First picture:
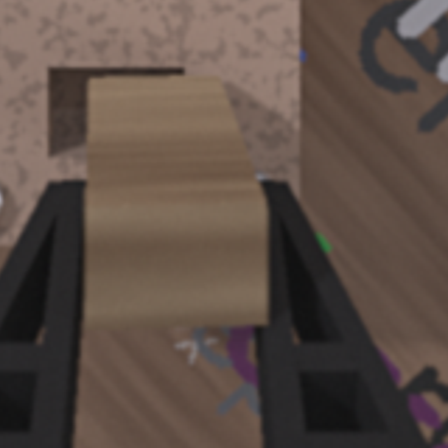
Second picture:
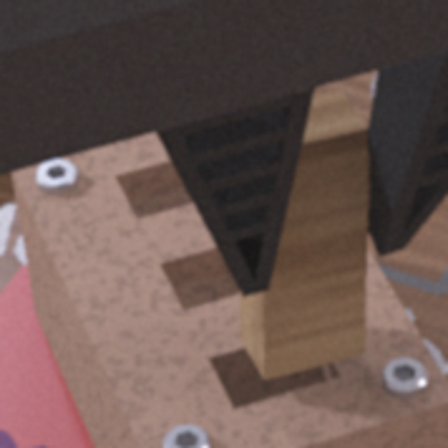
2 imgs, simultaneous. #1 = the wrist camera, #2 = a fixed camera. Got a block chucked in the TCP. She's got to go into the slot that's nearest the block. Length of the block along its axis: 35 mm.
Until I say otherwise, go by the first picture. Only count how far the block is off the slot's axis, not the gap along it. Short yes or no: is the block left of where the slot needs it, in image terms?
No
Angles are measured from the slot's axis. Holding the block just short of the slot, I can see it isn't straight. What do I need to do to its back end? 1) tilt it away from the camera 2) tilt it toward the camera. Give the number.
1
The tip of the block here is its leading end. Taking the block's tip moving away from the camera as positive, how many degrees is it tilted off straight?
6°
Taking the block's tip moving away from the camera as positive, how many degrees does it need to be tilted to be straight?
-6°
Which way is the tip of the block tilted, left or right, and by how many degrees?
Left, 3 degrees
